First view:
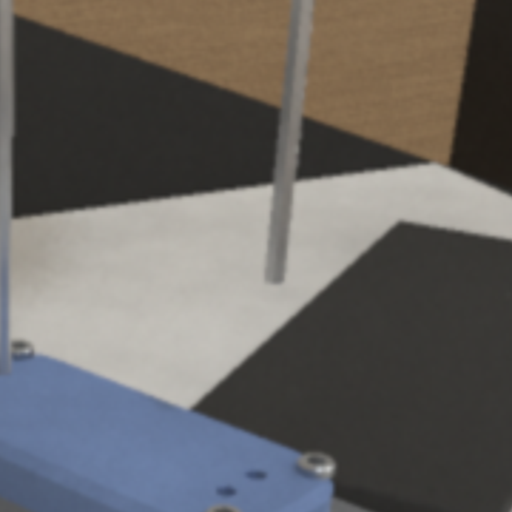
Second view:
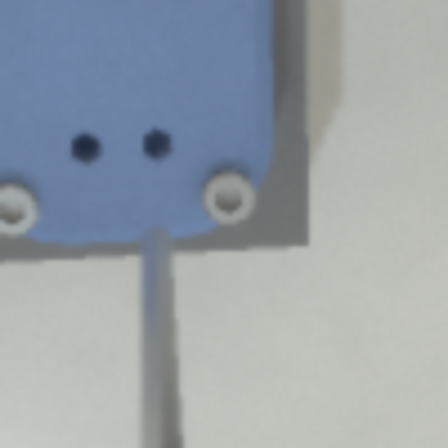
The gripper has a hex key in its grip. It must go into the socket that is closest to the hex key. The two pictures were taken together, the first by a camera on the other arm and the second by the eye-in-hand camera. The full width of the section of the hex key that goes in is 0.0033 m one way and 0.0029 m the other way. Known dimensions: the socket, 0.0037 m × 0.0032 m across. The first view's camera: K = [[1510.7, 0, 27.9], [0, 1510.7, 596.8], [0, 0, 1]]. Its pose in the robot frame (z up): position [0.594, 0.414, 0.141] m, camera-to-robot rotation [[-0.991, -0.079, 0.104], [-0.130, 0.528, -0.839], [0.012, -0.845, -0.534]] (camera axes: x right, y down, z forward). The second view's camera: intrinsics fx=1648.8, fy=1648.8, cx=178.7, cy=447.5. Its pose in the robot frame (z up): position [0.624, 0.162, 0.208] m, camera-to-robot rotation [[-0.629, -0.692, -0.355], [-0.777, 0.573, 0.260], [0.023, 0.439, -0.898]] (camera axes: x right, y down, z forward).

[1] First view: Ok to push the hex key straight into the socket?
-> Yes. It's lined up and straight, so slide it straight in.
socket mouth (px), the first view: (255, 474)
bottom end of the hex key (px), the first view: (274, 281)
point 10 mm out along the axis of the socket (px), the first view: (261, 418)
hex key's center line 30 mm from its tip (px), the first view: (295, 76)
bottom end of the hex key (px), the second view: (155, 240)
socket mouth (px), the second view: (157, 144)
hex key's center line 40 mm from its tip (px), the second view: (161, 420)
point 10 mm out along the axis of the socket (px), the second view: (158, 170)
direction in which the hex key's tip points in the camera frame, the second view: [-0.02, -0.44, 0.90]
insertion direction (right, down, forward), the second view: [-0.02, -0.44, 0.90]
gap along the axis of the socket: 32.8 mm
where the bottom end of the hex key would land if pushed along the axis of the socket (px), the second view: (152, 145)
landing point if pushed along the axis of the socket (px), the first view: (254, 475)
